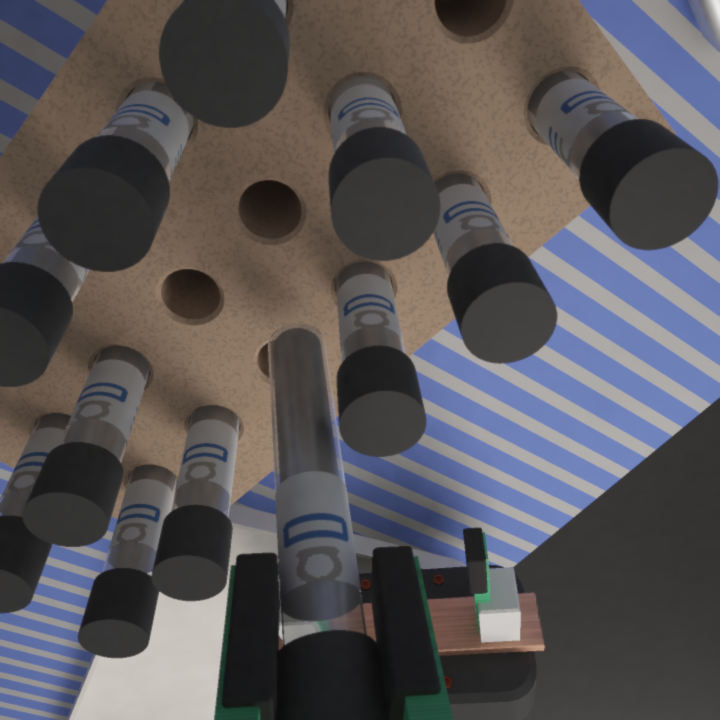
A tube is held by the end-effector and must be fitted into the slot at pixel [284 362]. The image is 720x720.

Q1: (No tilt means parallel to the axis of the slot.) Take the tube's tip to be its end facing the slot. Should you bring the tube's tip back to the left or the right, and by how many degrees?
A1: The right, 4.4°
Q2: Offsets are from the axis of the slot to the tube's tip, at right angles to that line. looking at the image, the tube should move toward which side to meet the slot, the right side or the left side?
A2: the left side
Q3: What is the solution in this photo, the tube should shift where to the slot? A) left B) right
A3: A
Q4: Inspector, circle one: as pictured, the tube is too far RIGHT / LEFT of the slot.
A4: Right
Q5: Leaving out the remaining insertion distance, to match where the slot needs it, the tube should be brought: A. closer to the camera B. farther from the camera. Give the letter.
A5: B
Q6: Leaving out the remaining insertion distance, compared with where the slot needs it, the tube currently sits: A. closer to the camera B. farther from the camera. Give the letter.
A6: A
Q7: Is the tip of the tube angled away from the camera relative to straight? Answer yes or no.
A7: no
